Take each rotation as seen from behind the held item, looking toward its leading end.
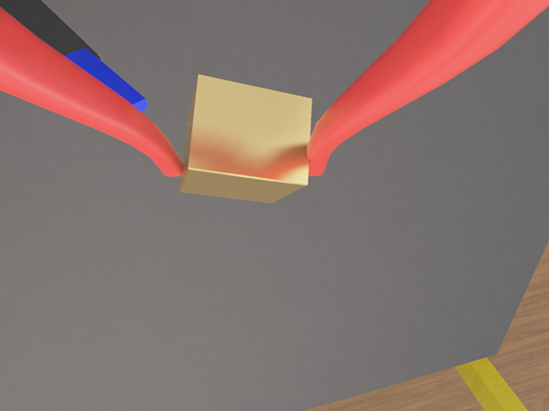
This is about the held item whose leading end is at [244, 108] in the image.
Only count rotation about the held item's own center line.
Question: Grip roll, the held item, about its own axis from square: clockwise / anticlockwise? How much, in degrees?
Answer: clockwise, 18°
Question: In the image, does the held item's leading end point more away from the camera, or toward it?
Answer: away
